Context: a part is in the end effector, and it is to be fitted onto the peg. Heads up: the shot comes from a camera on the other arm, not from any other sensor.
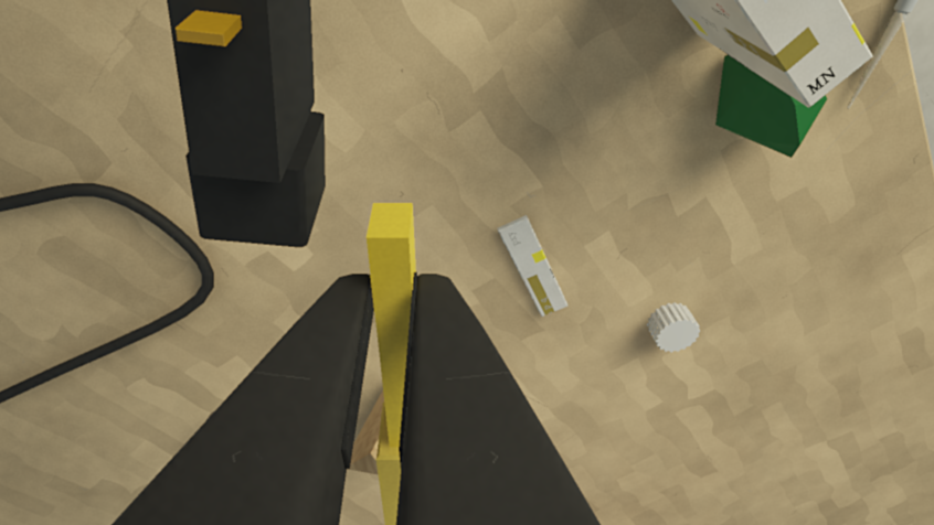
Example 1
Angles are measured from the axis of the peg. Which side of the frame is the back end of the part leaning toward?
Right

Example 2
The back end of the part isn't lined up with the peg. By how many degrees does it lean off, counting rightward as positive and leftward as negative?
+7°

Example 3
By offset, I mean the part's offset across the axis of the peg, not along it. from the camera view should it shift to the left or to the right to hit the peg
to the right

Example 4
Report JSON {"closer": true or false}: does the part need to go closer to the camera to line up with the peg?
{"closer": true}
